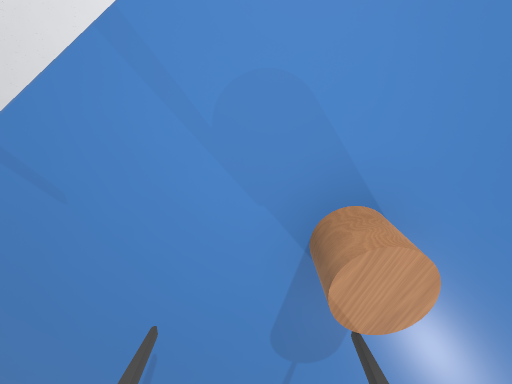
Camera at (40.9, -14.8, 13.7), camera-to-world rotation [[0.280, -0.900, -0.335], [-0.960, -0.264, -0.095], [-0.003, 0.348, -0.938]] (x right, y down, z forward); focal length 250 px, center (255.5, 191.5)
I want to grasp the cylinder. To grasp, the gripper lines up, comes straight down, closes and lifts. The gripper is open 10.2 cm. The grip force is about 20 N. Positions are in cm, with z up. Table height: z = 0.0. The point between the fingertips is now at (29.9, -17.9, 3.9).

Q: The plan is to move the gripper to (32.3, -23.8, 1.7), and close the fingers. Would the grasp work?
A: No
